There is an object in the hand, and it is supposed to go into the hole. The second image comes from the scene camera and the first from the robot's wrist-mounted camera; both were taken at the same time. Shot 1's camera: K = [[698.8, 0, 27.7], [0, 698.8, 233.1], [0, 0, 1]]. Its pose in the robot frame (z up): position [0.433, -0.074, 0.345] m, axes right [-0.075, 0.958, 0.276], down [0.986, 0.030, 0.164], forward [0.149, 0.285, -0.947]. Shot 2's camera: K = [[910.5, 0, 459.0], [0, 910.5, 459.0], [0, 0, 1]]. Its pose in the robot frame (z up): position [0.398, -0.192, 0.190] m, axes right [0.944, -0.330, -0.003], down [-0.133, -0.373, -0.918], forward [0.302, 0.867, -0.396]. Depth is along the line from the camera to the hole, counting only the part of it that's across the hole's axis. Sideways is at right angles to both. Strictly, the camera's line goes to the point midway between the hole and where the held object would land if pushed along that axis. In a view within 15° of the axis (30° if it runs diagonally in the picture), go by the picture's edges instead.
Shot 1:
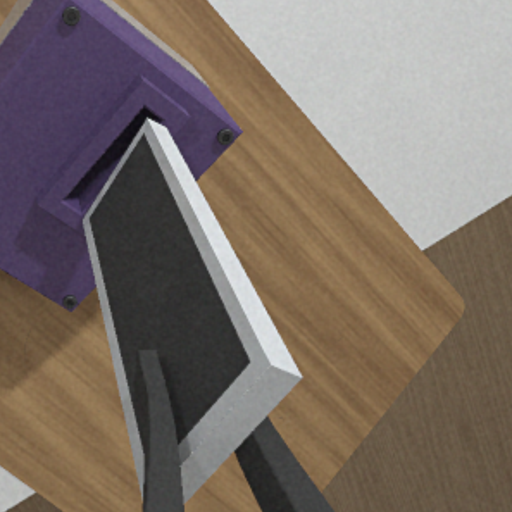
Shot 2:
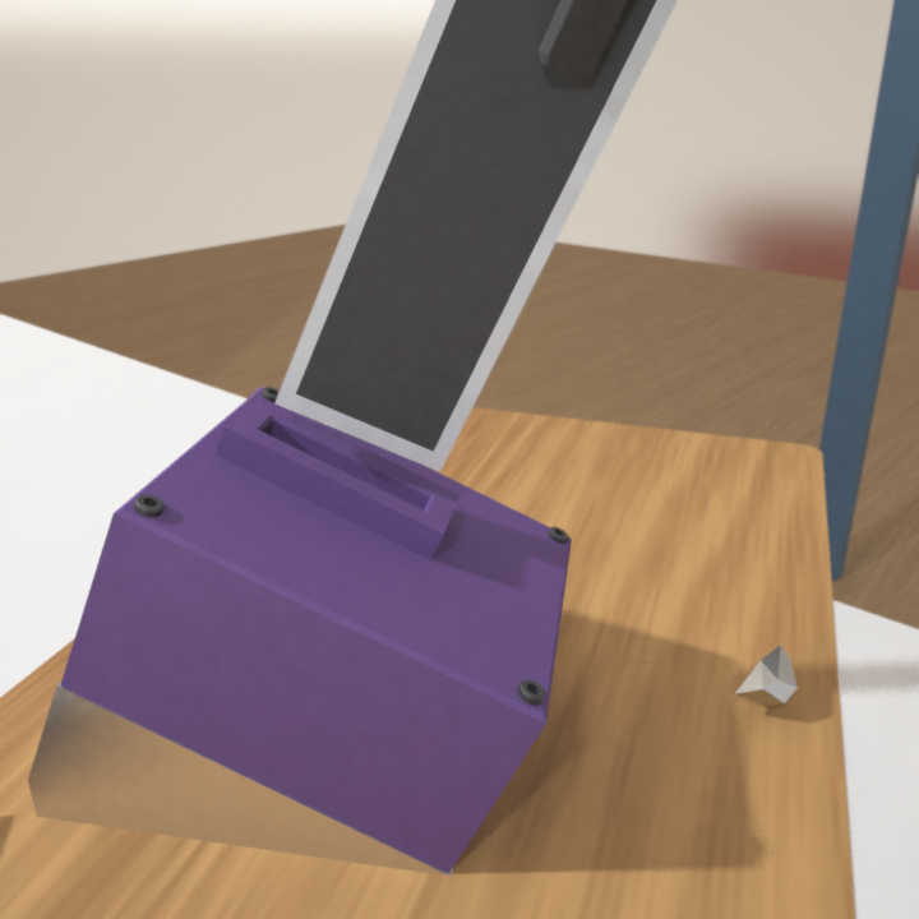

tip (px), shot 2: [360, 432]
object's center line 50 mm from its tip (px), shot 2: [433, 268]
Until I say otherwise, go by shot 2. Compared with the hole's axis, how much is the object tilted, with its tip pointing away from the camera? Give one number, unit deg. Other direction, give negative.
-1.1
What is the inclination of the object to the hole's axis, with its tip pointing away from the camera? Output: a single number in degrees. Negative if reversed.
-1.1
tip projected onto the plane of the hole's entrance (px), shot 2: [349, 456]
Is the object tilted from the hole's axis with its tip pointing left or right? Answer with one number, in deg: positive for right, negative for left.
-0.6
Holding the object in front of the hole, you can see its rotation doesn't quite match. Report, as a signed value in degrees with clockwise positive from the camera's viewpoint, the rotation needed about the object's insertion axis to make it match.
+9.6 degrees
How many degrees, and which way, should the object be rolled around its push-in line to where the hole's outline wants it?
9.6° clockwise.
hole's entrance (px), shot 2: [347, 462]
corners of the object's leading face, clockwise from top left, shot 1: [147, 117], [166, 127], [100, 228], [82, 220]
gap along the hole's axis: 8.3 mm
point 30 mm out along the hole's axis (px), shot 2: [388, 369]
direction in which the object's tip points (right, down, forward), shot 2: [-0.42, 0.81, 0.41]
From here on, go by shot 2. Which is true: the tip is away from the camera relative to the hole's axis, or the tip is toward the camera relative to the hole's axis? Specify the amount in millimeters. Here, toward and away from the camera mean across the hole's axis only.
away, 3.6 mm
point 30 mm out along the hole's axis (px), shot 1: [123, 197]
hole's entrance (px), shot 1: [111, 162]
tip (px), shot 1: [122, 175]
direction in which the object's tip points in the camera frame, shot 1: [-0.04, -0.52, 0.86]
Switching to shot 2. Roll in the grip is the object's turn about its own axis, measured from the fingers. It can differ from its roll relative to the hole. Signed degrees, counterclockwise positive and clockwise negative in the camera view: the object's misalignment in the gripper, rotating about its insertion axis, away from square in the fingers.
-27.2°
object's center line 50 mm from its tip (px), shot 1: [147, 244]
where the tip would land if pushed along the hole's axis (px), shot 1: [119, 166]
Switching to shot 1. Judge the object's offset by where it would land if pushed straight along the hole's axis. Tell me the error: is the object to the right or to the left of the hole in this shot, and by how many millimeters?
To the right, 2.4 millimeters
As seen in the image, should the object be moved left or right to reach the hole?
Left
